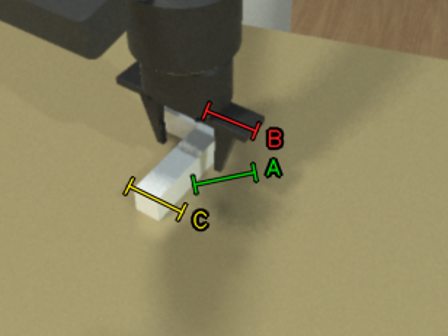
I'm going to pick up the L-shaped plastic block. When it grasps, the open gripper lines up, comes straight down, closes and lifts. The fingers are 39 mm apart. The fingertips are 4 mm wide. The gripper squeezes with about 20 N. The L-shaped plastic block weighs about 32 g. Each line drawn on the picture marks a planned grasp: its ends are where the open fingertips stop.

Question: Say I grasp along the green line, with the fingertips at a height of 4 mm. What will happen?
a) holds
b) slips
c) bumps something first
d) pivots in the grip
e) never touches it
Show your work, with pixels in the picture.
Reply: Open fingertips: (194, 184) and (254, 172)
Way in: a finger hits the L-shaped plastic block at (188, 167).
Answer: c
